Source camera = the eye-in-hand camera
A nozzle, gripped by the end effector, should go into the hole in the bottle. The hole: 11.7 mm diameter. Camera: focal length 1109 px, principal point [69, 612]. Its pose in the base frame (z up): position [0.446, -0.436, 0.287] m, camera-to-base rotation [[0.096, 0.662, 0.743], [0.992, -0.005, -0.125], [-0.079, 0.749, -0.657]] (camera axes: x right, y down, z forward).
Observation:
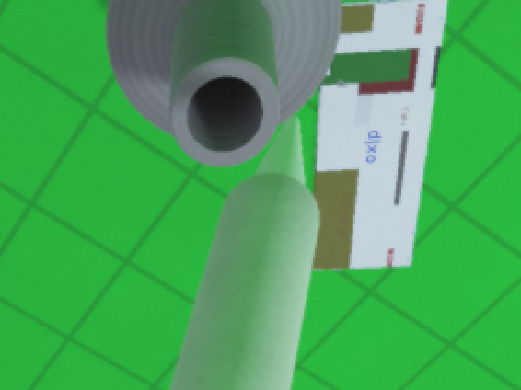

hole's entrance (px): [224, 115]
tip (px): [292, 122]
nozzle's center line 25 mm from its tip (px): [272, 207]
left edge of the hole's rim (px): [186, 121]
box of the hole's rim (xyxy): [186, 76, 262, 151]
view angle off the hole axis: 24.6°
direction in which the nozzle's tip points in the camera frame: [0.23, -0.73, 0.64]
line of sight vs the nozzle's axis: 24.8°
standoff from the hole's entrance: 8.9 mm
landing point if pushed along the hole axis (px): [289, 95]
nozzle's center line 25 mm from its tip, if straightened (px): [302, 209]

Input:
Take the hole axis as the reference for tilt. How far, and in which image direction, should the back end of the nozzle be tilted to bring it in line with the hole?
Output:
8.9° to the right

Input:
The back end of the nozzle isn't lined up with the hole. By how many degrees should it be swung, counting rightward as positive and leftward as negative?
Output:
+8.9°

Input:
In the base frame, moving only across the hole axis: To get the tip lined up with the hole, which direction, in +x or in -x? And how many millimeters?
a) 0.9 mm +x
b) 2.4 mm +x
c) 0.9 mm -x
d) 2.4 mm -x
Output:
b

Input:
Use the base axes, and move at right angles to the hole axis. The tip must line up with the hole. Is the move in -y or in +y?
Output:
-y

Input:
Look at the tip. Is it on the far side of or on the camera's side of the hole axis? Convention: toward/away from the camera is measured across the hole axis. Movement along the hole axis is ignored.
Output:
camera's side

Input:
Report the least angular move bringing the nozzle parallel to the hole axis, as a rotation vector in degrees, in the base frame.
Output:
[-9, 1, 0]

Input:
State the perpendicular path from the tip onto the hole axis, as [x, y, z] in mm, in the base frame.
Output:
[2.4, -9.7, 0.0]

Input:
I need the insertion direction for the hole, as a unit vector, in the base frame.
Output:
[0.00, 0.00, -1.00]
